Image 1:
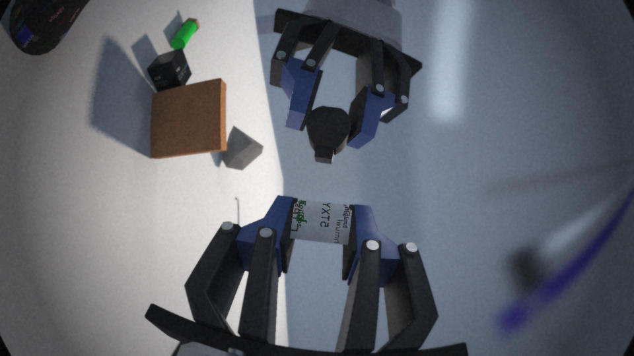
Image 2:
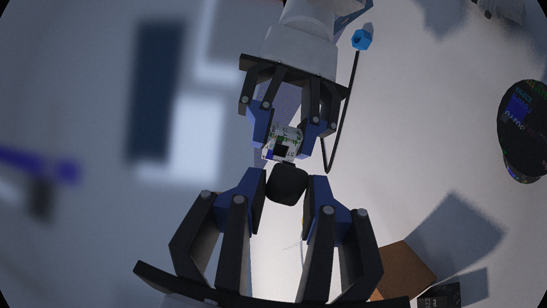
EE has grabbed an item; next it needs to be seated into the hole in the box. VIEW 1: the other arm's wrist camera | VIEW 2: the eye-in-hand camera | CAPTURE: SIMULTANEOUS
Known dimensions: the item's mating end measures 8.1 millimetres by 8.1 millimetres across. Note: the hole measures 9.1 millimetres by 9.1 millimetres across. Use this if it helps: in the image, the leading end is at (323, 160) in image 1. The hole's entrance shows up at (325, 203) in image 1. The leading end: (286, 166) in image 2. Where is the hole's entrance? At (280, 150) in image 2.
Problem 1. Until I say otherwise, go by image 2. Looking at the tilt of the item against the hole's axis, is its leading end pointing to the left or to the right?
Right

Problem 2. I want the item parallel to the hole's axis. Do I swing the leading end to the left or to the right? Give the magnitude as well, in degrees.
4 degrees left

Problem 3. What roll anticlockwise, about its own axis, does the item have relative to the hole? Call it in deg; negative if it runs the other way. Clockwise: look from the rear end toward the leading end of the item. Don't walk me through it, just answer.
-2

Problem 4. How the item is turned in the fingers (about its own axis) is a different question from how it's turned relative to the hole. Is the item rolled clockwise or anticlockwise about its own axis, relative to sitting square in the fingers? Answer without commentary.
Clockwise

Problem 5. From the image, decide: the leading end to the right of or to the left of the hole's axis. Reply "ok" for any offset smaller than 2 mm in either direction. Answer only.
Right

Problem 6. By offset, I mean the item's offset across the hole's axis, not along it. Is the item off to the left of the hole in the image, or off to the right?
It's off to the right.
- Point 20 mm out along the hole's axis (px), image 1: (329, 160)
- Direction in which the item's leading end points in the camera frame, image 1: [-0.17, 0.96, -0.21]
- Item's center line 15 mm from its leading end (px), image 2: (286, 183)
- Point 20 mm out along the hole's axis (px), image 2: (281, 167)
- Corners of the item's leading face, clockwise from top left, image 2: (282, 159), (295, 163), (290, 172), (278, 169)
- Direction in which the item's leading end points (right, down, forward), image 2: [0.07, -0.56, 0.83]
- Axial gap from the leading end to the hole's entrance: 19.5 mm
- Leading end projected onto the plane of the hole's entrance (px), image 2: (285, 150)
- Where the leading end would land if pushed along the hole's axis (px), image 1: (318, 202)

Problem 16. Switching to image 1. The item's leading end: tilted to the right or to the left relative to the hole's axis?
Left

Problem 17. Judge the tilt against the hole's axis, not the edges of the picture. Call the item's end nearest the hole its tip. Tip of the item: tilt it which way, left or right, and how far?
3° to the right
